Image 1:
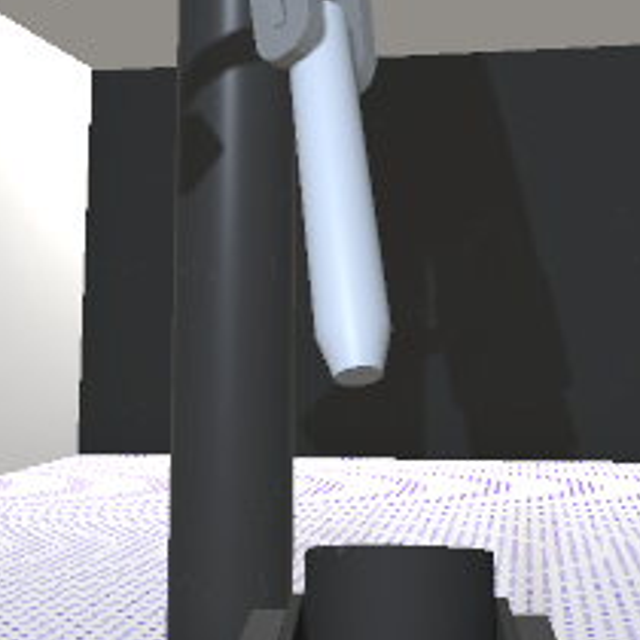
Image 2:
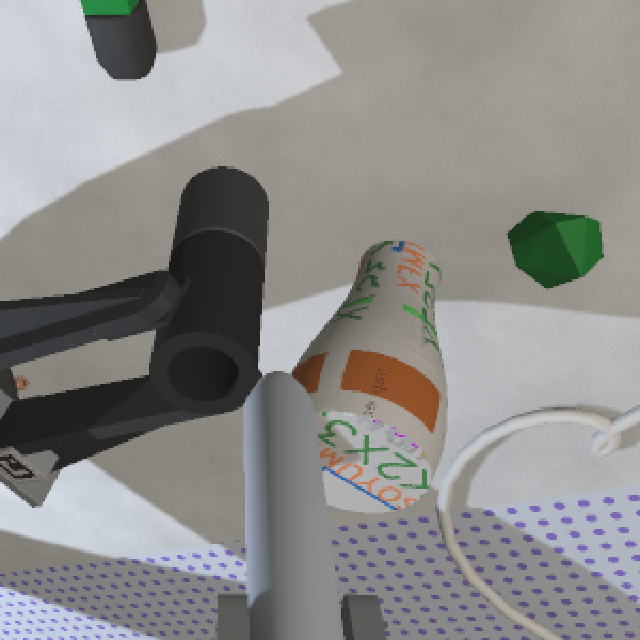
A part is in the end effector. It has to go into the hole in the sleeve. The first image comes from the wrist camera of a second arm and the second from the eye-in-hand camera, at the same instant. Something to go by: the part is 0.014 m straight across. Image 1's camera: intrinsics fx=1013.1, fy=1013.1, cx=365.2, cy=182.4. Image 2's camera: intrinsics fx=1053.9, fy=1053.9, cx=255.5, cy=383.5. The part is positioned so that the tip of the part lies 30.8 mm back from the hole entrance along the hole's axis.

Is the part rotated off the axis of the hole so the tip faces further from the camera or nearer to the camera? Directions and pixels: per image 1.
Nearer
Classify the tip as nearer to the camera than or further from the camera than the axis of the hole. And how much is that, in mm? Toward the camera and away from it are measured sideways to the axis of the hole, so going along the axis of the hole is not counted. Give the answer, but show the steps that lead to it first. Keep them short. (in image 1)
Image 1: tip at (358, 376), hole at (399, 550)
Image 2: tip at (277, 389), hole at (203, 374)
Let g be the gap along the axis, d the offset away from image 1's camera, and s the offset to the right in image 1
s ≈ -6.8 mm
In image 1 it looks 29.2 mm out along the axis: 1.0 g - 0.05 d = 29.2
In image 2 it looks 15.5 mm across the axis (right is positive): 0.71 d + 0.71 s = 15.5
Solving: g = 30.6 mm, d = 28.6 mm
Answer: 28.6 mm further
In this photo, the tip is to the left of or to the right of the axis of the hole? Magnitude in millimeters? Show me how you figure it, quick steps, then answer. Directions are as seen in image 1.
Tip at (358, 376), hole at (399, 550)
Gap along the axis ≈ 30.8 mm
Pushed straight in, it lands at (354, 559)
Its miss has a component of 44.1 px to the left
Scale that way ≈ 6.52 px/mm
Offset = 44.1 / 6.52 = 6.8 mm
Answer: 6.8 mm left
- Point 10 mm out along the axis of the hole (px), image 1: (399, 476)
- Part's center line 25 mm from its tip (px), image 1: (344, 254)
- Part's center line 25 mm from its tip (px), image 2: (282, 455)
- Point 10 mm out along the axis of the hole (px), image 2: (199, 402)
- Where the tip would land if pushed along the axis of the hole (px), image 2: (281, 300)
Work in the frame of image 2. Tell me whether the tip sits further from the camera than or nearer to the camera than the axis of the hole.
Nearer
